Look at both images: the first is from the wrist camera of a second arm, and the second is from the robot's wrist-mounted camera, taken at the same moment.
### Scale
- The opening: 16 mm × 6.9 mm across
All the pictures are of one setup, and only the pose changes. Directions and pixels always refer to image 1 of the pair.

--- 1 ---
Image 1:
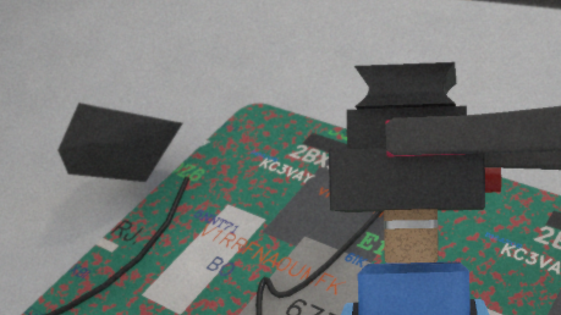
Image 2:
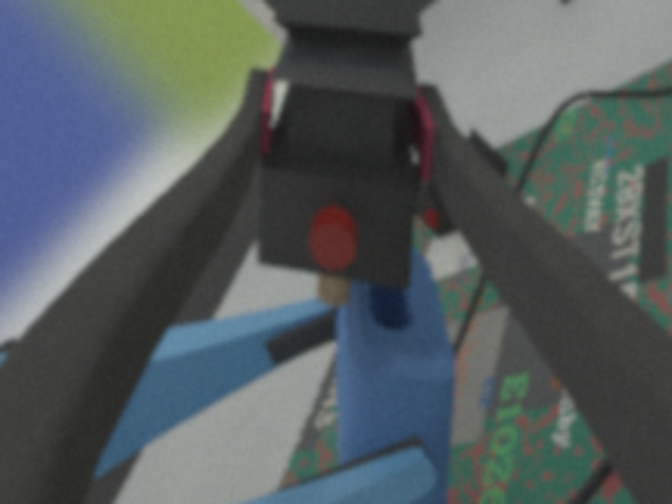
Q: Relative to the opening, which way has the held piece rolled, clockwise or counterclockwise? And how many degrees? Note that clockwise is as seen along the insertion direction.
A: clockwise, 5.1°

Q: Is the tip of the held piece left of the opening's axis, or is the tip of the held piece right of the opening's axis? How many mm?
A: left, 1.5 mm

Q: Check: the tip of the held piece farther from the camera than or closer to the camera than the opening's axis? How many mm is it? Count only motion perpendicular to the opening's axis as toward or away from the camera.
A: closer, 9.9 mm

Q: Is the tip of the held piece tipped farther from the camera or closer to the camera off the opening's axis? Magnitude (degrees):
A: farther, 0.4°
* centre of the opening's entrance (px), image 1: [416, 263]

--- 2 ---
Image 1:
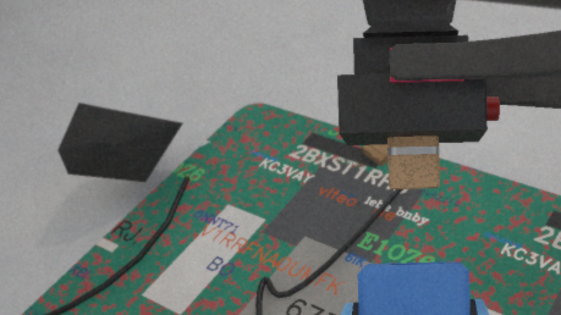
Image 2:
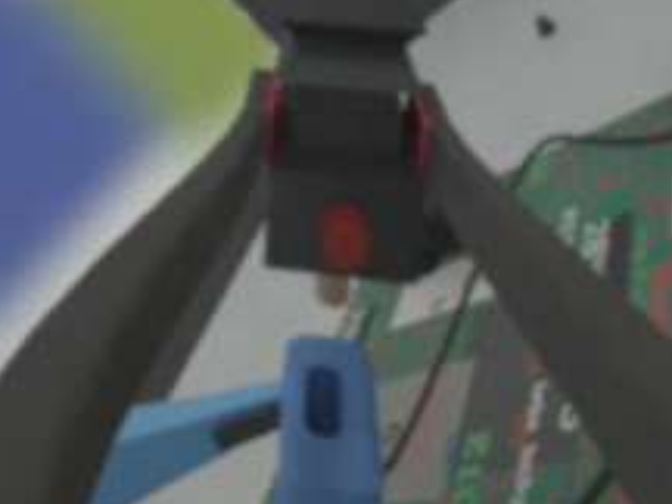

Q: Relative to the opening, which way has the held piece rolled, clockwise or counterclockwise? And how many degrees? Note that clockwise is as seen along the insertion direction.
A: 0.0°

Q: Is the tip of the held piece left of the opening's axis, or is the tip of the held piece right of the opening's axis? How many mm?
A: 0.0 mm

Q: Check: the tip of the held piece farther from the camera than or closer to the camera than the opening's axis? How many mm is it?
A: 0.0 mm

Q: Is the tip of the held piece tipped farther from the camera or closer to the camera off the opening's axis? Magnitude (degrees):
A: 0.0°
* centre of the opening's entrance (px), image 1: [416, 263]

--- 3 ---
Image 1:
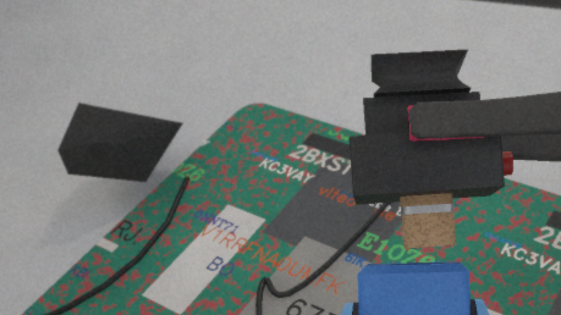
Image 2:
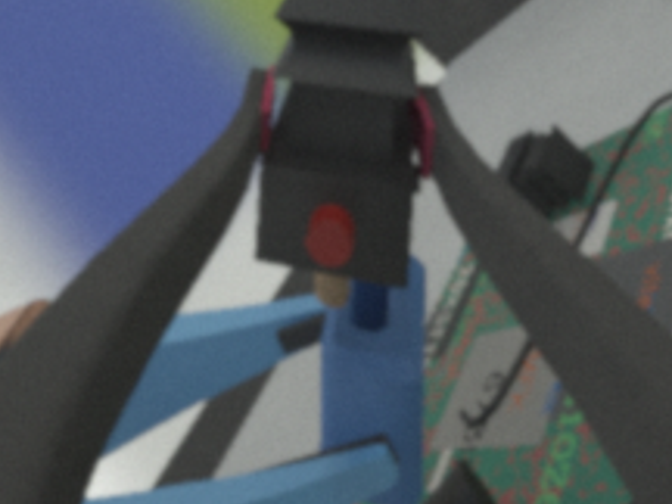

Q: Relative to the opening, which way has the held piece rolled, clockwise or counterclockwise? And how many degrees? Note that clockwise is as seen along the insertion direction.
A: counterclockwise, 3.3°

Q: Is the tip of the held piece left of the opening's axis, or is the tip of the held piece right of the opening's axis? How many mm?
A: right, 4.1 mm

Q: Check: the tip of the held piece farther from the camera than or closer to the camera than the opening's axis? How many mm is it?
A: closer, 6.4 mm

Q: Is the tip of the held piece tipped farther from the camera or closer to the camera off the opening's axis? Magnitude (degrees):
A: closer, 2.8°
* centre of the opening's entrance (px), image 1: [416, 263]
